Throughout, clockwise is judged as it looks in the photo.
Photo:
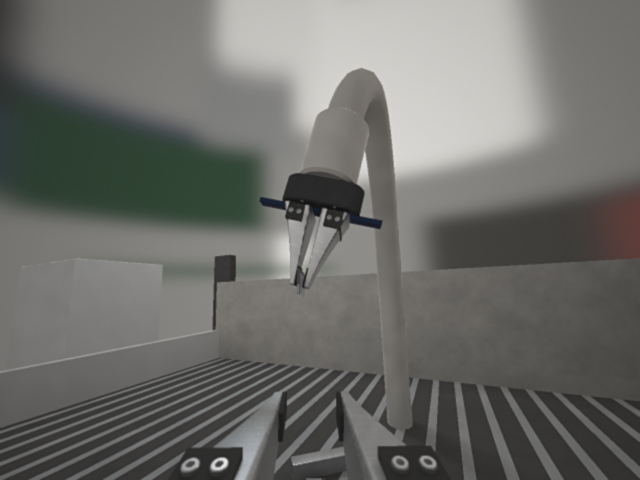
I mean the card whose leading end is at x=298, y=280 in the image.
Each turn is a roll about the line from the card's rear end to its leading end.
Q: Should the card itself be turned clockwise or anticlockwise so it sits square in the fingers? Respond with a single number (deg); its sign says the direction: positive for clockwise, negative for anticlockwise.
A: 15
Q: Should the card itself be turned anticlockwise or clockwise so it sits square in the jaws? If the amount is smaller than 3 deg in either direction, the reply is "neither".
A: clockwise
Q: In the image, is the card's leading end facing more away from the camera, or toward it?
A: toward
